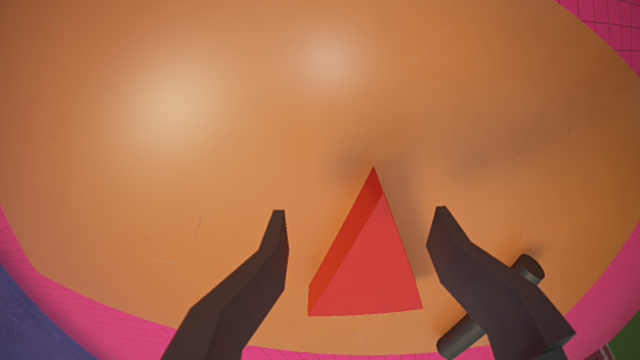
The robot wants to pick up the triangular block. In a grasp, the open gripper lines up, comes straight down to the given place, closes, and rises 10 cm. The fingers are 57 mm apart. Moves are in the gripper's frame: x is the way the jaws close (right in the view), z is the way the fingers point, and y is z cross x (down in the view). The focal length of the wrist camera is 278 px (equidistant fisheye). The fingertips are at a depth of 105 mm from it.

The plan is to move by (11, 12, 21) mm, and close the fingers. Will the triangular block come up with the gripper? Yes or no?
Yes

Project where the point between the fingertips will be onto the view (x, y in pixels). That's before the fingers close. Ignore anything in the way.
(377, 219)

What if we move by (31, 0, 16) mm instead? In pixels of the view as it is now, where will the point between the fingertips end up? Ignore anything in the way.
(423, 203)
